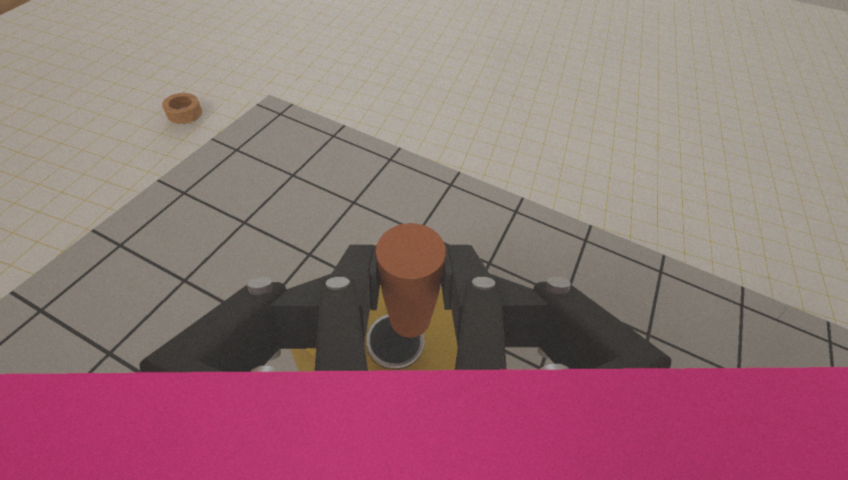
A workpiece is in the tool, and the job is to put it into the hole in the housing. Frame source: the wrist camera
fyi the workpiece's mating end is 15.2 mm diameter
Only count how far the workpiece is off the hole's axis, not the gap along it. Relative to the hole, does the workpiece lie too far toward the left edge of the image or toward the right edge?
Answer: It lies too far toward the right edge.
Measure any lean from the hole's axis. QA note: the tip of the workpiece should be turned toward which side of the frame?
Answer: Left
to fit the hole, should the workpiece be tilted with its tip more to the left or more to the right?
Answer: left
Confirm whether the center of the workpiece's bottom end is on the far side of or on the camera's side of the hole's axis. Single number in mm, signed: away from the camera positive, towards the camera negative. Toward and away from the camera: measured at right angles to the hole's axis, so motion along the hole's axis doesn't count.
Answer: 2
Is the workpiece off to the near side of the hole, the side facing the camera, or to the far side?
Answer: far
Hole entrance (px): (395, 338)
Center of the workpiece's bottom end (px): (410, 318)
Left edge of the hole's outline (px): (369, 336)
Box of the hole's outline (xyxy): [369, 315, 420, 363]
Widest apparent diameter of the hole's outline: 51 px
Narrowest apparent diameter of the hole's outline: 47 px
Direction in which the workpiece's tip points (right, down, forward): [-0.03, 0.62, 0.79]
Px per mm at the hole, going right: 3.3
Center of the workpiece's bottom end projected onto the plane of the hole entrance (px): (408, 332)
